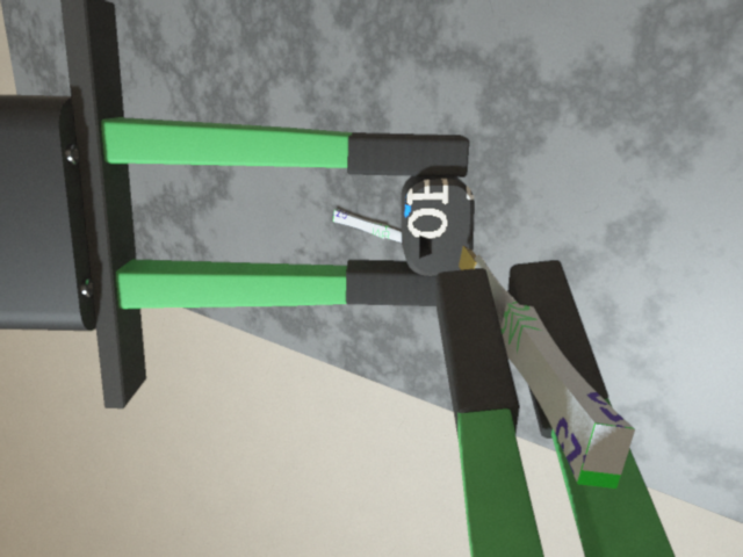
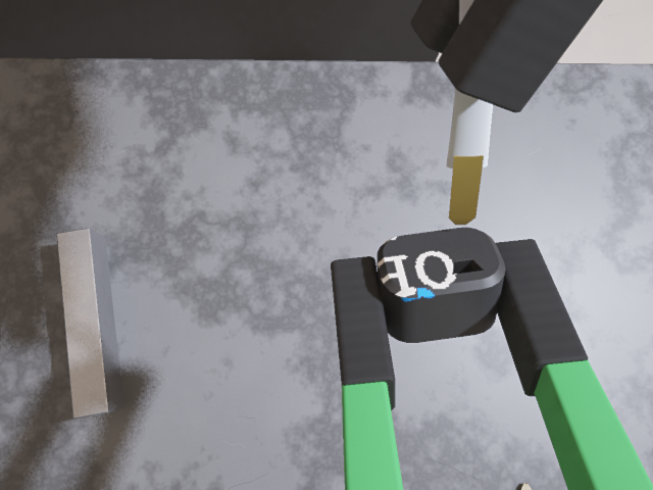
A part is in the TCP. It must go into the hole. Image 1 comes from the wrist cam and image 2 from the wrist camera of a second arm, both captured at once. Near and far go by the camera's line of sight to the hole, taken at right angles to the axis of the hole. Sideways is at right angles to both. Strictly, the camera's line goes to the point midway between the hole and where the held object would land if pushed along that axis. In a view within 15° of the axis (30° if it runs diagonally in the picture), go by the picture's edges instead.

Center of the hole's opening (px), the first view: [425, 246]
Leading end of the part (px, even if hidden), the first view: [464, 253]
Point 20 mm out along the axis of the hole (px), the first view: [435, 268]
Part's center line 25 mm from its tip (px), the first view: [485, 284]
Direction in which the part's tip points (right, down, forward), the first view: [-0.05, -0.30, 0.95]
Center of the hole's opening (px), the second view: [465, 266]
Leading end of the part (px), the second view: [460, 223]
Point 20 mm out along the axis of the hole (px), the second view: [474, 188]
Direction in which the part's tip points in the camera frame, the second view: [0.08, 0.72, 0.69]
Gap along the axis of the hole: 3 mm
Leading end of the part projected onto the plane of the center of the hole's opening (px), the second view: [459, 233]
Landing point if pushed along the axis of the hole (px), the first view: [462, 250]
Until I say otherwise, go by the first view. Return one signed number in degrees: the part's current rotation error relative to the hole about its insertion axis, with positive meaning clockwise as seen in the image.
10
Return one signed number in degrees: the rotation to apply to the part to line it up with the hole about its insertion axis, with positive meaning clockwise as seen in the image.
-10
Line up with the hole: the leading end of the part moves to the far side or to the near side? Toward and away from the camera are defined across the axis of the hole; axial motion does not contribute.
Near side
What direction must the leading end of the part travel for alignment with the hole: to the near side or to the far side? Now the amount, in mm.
Near side, 6 mm
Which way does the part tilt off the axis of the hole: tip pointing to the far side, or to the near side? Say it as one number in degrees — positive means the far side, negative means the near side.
-1
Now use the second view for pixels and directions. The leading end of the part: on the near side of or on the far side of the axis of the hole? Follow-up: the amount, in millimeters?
Far side, 9 mm
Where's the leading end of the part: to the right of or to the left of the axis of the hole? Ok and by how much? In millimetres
Left, 2 mm
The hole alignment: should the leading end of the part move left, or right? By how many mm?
Right, 2 mm
